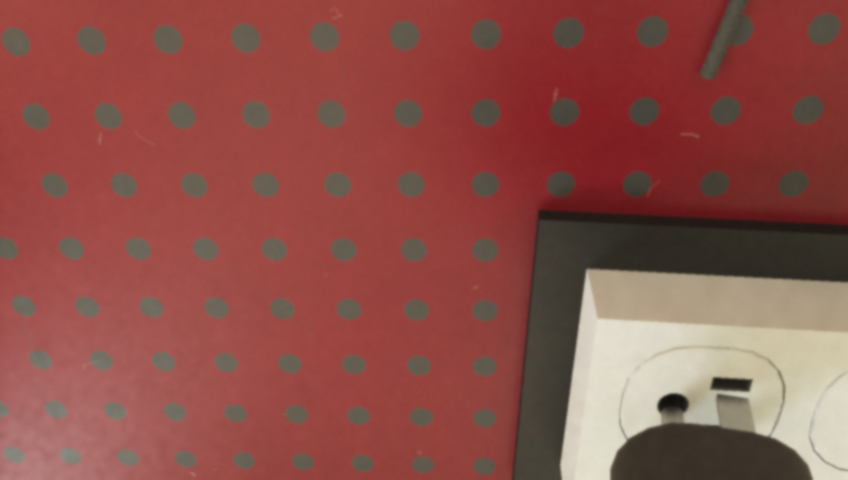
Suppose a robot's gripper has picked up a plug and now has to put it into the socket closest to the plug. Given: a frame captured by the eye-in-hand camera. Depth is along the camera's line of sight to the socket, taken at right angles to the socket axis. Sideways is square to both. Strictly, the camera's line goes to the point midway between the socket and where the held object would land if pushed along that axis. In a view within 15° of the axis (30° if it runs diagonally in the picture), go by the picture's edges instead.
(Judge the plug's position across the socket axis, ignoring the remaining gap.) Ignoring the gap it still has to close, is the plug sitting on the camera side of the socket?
No

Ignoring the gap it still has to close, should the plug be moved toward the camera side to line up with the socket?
Yes

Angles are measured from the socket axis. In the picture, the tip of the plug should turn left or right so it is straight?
left

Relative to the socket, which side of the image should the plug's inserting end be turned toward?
Left

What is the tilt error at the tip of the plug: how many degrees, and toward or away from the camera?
4° away from the camera

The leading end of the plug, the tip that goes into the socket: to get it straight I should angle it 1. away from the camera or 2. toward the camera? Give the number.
2

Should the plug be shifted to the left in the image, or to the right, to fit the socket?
It should be shifted to the right.

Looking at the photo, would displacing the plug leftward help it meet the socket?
No
